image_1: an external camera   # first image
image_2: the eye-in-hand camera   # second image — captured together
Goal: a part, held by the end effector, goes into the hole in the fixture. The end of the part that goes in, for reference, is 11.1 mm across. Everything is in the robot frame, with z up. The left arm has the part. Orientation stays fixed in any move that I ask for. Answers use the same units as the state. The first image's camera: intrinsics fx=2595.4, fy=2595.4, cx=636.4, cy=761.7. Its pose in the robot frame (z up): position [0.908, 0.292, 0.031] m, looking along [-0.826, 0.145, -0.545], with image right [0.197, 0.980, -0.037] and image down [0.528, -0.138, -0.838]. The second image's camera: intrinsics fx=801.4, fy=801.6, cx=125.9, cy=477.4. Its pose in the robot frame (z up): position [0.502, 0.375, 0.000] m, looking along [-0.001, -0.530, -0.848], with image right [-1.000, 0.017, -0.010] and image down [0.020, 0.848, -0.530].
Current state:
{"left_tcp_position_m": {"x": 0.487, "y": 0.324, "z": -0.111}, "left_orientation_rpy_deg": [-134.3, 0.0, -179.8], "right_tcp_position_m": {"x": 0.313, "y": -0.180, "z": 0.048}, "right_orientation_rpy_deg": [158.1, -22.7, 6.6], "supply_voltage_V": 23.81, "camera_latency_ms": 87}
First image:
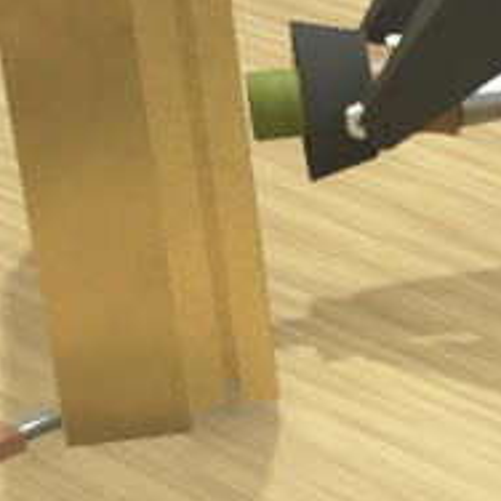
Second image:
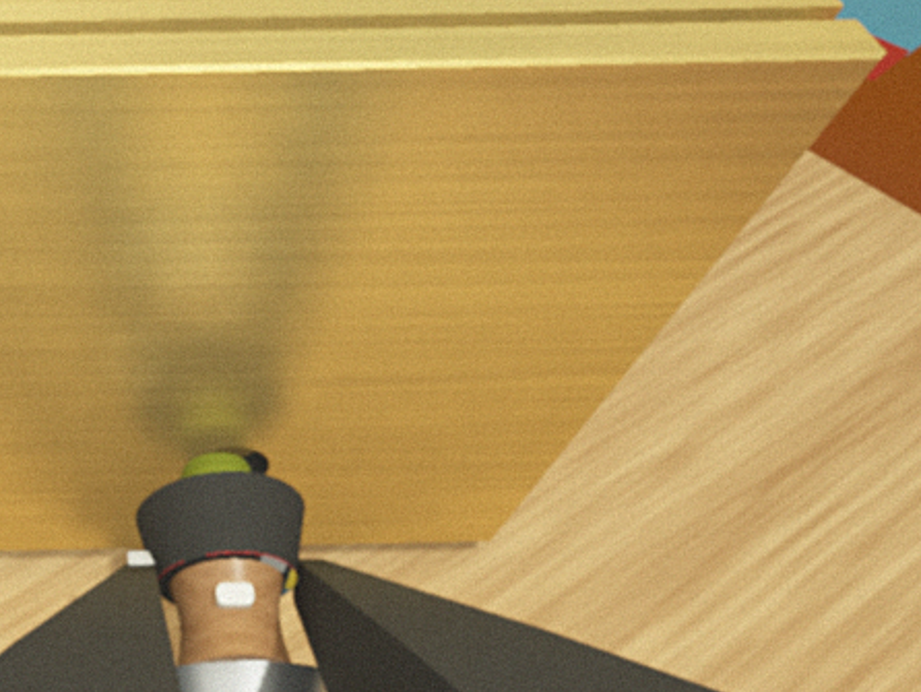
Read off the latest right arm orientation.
[158.1, -22.7, 6.6]
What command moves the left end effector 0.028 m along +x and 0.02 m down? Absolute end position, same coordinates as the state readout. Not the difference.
{"x": 0.515, "y": 0.324, "z": -0.131}
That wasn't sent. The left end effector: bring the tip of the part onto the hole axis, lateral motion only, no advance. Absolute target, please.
{"x": 0.484, "y": 0.324, "z": -0.114}
